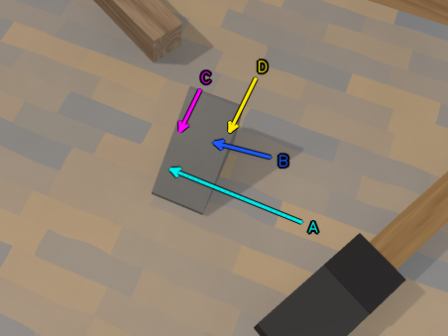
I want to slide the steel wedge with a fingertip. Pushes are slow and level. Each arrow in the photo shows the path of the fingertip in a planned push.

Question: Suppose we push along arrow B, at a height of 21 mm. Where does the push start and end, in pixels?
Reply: From (269, 157) to (214, 142)

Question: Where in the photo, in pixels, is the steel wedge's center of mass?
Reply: (200, 145)

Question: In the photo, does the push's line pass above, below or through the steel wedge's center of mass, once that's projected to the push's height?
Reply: Through it

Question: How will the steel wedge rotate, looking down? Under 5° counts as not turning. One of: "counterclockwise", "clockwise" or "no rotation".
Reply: no rotation
